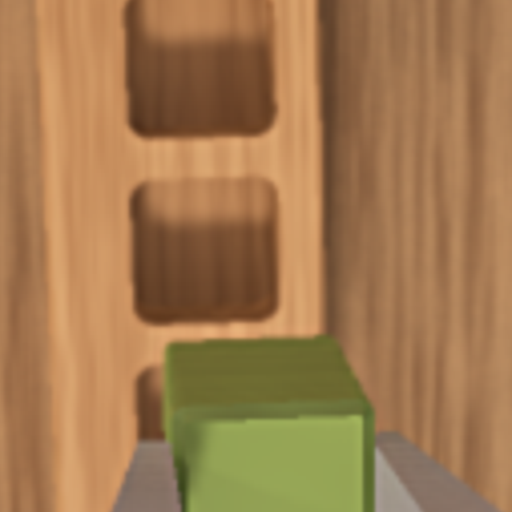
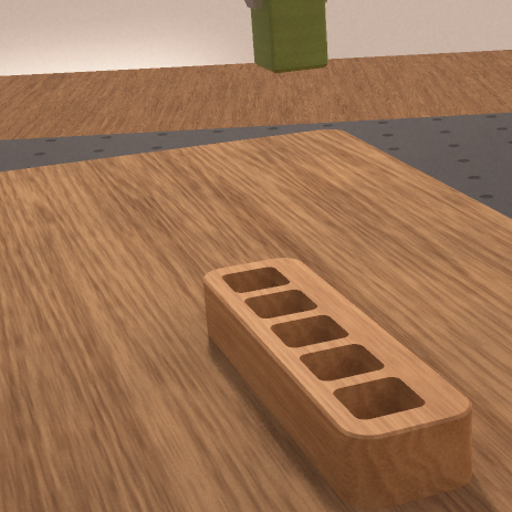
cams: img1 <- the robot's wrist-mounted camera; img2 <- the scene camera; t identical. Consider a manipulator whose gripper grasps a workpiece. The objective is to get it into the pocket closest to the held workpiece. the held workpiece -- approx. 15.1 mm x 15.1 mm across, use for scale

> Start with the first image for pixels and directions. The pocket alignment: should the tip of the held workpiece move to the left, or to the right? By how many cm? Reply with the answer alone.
left, 0.02 cm
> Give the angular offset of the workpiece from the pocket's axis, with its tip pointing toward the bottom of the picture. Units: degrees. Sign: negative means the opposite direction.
0.0
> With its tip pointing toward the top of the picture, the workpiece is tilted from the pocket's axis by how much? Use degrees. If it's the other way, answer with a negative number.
0.0
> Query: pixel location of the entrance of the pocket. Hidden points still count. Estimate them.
x=205, y=251
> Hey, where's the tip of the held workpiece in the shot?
x=251, y=421
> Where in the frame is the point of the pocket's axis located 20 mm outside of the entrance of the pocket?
x=215, y=283
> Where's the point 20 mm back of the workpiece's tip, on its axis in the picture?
x=272, y=491
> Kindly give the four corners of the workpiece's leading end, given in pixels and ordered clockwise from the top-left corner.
x=173, y=349, x=327, y=343, x=328, y=490, x=177, y=496
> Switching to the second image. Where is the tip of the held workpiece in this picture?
x=291, y=66
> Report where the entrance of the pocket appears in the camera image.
x=308, y=330
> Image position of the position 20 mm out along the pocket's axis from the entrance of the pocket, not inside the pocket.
x=305, y=263
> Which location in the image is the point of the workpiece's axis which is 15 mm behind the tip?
x=287, y=6
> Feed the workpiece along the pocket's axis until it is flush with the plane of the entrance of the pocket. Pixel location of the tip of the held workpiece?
x=306, y=329
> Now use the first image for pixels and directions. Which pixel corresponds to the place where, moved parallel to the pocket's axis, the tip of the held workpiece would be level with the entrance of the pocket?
x=207, y=262
